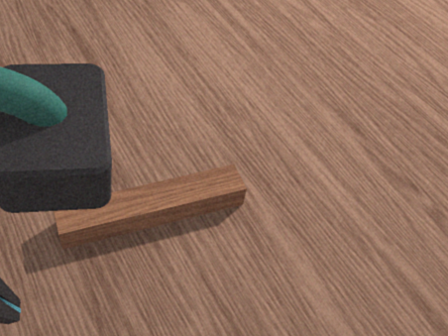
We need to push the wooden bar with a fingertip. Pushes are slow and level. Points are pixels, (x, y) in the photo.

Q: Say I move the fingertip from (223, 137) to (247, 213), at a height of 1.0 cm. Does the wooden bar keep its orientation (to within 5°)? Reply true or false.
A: false

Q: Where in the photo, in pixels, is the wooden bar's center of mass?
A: (151, 205)

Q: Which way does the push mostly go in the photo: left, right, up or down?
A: down
